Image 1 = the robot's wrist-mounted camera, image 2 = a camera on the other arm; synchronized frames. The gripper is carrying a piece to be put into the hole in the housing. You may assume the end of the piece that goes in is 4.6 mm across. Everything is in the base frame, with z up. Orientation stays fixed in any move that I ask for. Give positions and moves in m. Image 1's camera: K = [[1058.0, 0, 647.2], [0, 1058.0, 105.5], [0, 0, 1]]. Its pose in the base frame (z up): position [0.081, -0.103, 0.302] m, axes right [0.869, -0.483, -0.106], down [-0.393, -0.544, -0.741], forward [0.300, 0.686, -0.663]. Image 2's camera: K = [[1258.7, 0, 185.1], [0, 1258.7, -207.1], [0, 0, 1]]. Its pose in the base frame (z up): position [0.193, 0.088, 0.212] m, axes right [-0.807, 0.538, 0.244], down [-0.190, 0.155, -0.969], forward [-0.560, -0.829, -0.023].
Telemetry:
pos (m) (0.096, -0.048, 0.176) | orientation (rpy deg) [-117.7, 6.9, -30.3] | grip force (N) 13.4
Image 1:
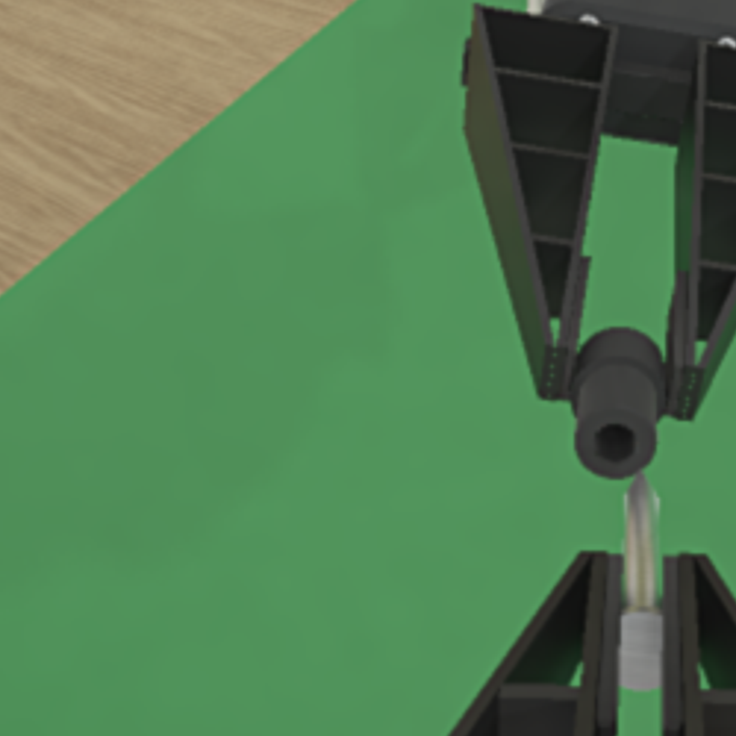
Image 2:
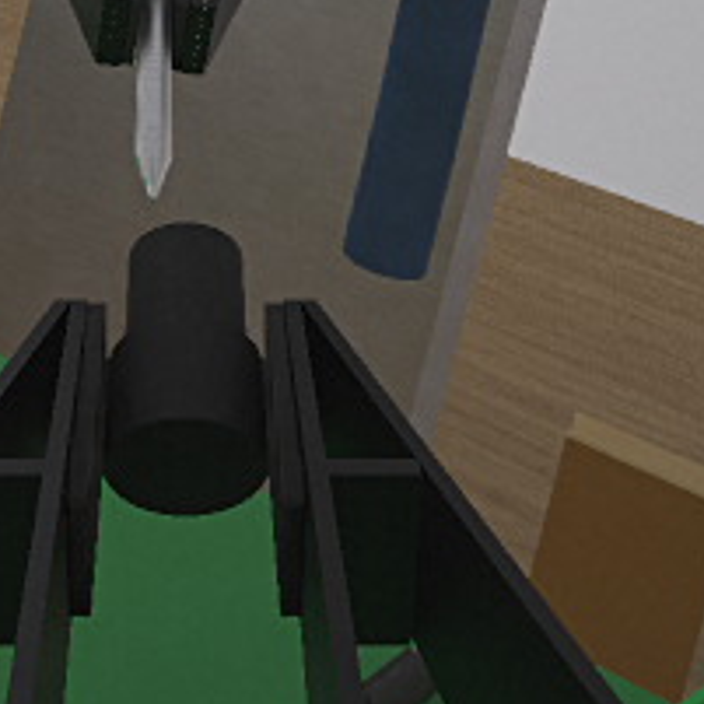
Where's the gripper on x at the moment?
0.096 m

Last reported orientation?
[-117.7, 6.9, -30.3]
